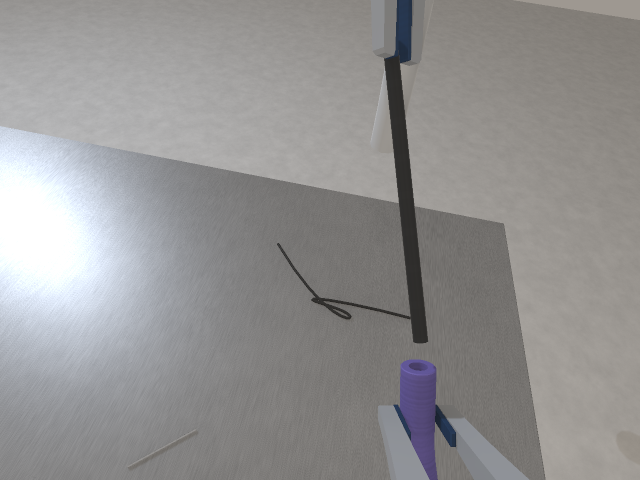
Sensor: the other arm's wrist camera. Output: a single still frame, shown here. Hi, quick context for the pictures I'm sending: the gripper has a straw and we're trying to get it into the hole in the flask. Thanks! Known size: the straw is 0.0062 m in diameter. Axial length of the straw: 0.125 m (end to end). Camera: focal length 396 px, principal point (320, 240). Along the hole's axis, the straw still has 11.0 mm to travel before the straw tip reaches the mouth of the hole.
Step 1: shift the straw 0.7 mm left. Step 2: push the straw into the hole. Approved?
No. Tilt the straw's tail end 7° right and 5° toward the camera, pivoting on its tip. Then make that move, and push it straight in.
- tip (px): (420, 341)
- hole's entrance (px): (418, 366)
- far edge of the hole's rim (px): (418, 362)
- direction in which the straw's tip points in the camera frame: [0.11, 0.99, 0.02]
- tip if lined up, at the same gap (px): (418, 341)
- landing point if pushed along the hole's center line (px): (420, 366)
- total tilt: 8°
